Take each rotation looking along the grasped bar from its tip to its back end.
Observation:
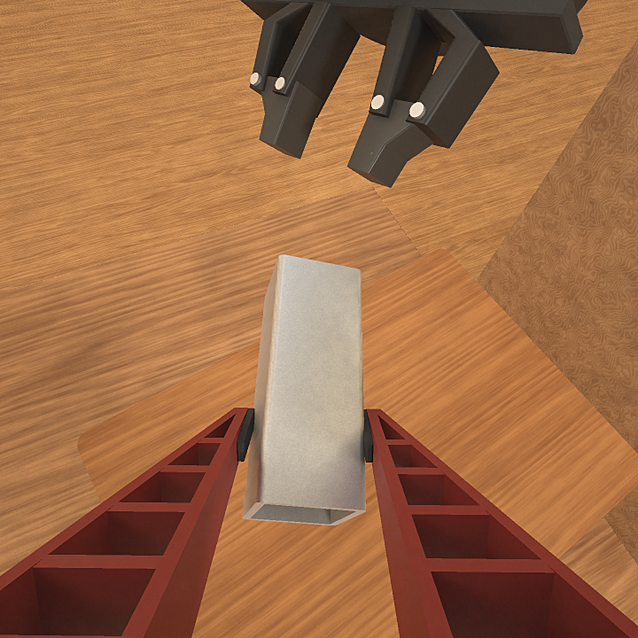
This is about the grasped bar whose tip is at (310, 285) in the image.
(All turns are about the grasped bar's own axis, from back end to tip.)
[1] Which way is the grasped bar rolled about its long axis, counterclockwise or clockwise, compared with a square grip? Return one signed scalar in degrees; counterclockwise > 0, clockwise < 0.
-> 15
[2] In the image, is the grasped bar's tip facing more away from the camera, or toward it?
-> away
